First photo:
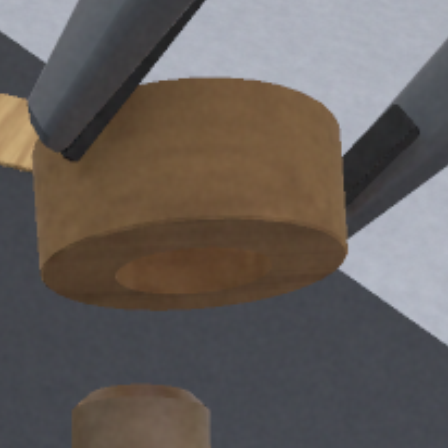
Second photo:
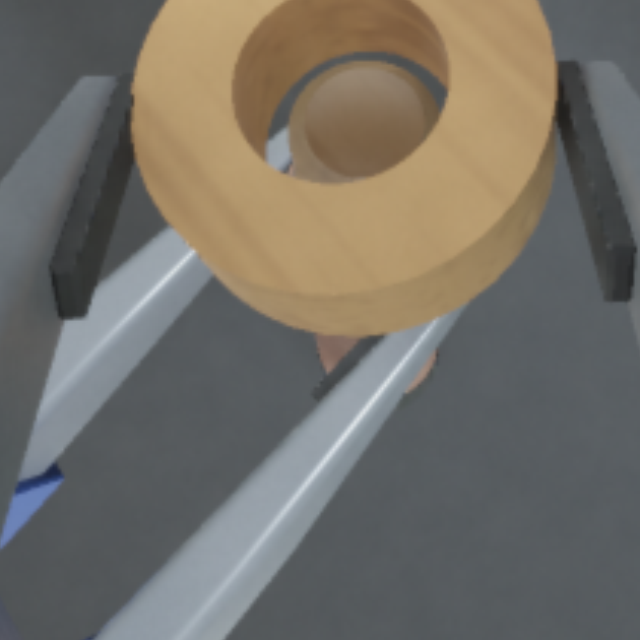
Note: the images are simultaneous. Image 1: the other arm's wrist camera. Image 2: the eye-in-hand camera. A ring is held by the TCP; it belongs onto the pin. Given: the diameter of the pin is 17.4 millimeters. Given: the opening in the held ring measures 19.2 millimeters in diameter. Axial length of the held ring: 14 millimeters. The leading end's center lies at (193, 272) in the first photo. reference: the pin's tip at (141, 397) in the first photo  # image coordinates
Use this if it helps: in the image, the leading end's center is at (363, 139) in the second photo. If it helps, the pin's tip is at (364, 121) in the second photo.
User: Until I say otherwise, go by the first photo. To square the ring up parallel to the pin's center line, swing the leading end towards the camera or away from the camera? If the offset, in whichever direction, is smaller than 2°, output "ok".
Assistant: towards
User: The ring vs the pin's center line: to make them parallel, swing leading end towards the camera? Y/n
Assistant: yes
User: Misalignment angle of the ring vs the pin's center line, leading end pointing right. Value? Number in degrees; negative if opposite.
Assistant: 3
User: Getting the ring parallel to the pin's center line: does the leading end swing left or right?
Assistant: left
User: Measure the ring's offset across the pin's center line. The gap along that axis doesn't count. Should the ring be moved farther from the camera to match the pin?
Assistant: Yes
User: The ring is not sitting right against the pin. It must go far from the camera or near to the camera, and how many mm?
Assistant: Far from the camera, by 5 mm.
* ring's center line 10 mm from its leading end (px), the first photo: (188, 190)
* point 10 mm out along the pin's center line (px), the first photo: (140, 321)
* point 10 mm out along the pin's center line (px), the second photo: (362, 81)
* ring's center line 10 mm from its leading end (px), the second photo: (347, 97)
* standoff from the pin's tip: 14 mm
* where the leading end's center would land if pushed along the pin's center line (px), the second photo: (367, 194)
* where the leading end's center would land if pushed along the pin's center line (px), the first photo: (195, 387)
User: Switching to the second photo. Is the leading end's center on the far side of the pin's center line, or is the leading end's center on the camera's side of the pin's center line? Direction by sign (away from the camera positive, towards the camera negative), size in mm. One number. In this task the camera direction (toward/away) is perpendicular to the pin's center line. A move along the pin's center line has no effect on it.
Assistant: -8
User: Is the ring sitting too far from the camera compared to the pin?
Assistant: No
